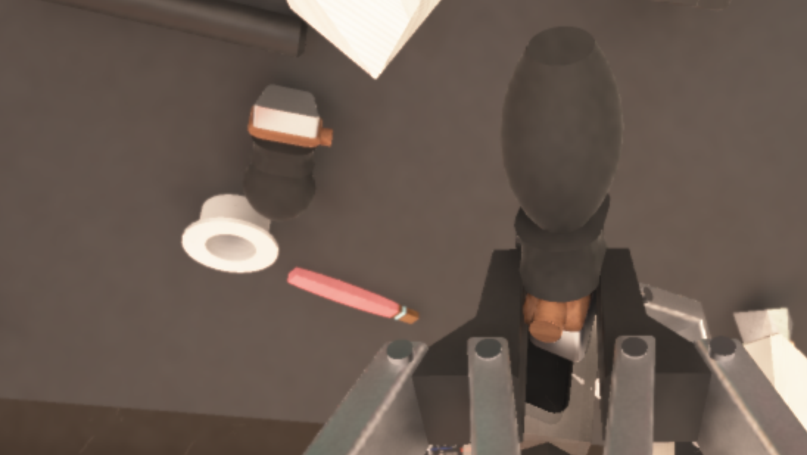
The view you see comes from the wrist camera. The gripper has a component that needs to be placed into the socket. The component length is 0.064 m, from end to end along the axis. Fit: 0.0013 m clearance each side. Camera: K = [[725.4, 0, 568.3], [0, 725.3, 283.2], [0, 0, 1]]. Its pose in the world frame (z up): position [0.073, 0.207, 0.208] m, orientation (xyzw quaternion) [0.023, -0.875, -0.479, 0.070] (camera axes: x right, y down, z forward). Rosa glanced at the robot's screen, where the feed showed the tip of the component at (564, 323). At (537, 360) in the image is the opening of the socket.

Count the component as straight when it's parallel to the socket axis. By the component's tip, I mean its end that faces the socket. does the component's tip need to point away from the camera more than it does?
yes

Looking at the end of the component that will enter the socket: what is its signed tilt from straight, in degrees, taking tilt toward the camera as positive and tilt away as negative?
8°

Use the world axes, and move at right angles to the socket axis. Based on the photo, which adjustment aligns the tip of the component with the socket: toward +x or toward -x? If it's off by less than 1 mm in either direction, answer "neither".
+x

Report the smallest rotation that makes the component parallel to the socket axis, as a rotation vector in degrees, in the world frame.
[-10, 1, -7]

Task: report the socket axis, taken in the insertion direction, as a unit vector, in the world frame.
[0.04, 1.00, 0.06]

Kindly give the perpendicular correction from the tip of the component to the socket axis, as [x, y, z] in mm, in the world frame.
[4.8, -0.3, 2.5]

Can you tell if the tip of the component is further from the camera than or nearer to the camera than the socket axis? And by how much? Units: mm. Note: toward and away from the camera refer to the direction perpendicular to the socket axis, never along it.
further, 3.7 mm

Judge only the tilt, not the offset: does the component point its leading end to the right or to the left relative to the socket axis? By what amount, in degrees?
right, 10 degrees

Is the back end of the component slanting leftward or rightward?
It slants leftward.

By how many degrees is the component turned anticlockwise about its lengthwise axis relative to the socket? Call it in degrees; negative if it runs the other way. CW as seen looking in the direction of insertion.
-8

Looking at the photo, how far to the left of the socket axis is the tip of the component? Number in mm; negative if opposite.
-3.9

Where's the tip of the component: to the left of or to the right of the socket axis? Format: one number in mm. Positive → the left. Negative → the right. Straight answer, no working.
-3.9
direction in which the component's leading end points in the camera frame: [0.00, 0.72, 0.70]
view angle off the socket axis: 31 degrees
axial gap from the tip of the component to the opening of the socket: 11.5 mm
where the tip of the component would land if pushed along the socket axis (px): (557, 350)
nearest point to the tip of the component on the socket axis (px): (543, 333)
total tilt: 12 degrees
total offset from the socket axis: 5.4 mm
